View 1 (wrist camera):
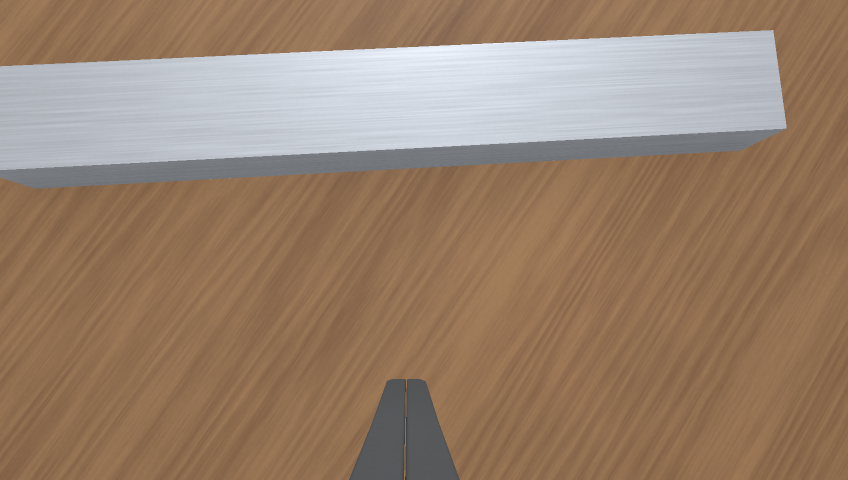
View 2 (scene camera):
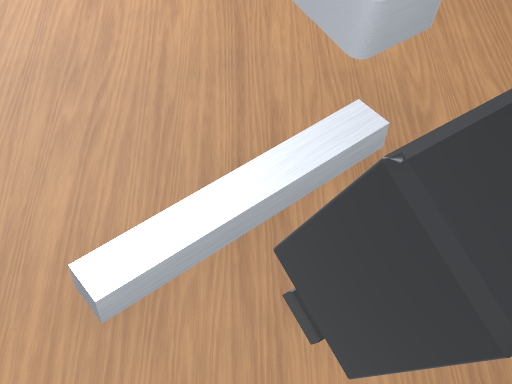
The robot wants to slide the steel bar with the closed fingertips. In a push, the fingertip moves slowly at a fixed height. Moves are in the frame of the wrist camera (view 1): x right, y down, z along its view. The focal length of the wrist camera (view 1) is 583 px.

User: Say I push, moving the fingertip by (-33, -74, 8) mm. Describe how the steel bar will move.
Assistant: It slides, and turns clockwise by about 15° (seen from above).

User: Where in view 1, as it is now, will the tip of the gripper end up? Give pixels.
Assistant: (263, 55)

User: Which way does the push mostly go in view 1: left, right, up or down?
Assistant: up

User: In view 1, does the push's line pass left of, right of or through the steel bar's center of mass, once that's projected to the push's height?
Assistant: Left of it
